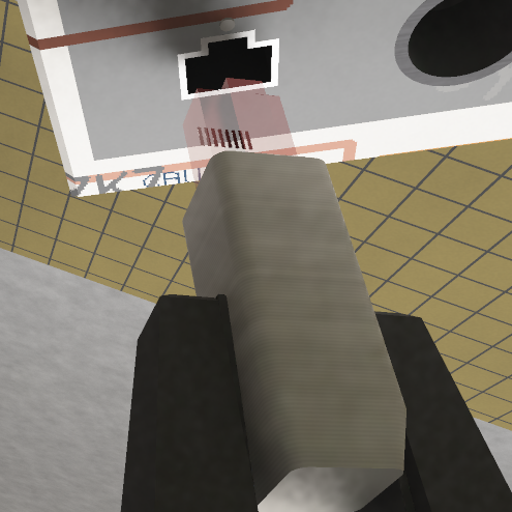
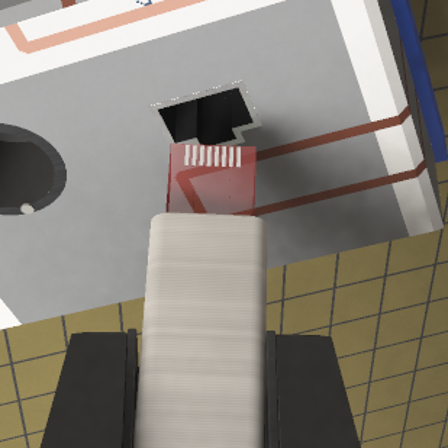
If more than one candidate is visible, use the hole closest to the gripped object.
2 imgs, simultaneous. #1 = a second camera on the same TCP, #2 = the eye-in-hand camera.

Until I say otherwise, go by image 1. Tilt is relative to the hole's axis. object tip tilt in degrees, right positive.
-3
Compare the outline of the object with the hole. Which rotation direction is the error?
Clockwise
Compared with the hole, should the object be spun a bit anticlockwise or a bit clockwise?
anticlockwise
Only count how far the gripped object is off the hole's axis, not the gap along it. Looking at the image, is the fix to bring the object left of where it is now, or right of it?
The fix is to bring it right.
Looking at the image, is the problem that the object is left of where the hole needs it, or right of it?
It's left of it.
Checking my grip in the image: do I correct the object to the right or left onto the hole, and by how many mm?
Right, 0.7 mm
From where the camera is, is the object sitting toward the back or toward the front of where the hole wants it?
front
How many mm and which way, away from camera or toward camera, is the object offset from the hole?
0.8 mm toward the camera.
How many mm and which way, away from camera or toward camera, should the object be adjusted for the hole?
0.8 mm away from the camera.
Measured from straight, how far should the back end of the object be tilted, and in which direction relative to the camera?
2°, away from the camera
